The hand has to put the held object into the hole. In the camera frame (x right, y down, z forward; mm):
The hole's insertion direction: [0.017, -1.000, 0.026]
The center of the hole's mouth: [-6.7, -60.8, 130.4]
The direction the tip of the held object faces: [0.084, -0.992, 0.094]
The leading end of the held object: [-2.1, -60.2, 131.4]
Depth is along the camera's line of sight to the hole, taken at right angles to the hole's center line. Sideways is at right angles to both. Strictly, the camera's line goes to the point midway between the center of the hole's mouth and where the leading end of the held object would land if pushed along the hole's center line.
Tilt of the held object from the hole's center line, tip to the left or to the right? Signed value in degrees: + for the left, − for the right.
-4
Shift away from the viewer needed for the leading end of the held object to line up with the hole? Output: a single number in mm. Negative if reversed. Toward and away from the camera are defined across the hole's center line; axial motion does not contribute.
-0.8
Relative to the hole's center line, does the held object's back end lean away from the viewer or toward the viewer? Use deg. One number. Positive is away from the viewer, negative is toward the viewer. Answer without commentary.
-4
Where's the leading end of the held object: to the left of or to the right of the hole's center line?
right
